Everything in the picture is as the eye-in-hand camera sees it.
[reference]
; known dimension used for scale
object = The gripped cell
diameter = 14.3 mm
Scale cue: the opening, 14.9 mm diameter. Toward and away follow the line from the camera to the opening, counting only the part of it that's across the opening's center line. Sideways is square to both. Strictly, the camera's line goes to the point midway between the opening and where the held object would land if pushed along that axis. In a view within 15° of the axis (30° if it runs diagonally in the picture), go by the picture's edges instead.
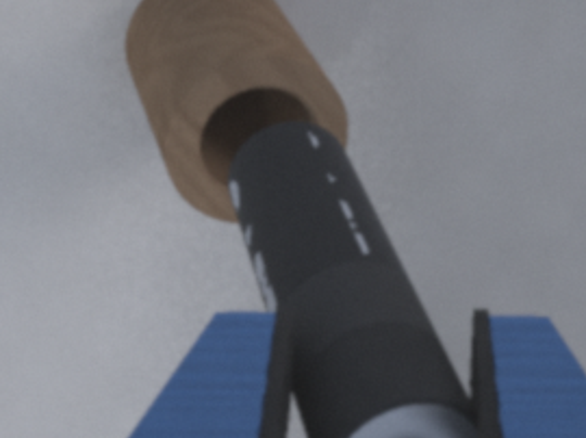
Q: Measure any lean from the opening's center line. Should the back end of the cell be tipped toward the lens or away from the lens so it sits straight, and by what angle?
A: Away from the lens, 2°
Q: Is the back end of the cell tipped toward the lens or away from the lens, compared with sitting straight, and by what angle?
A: Toward the lens, 2°
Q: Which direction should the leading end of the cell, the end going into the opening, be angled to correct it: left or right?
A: left
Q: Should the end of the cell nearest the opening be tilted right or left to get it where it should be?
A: left
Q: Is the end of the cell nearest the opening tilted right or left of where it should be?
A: right
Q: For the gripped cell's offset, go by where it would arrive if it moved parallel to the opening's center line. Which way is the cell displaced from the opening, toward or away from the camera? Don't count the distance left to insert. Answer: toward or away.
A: toward
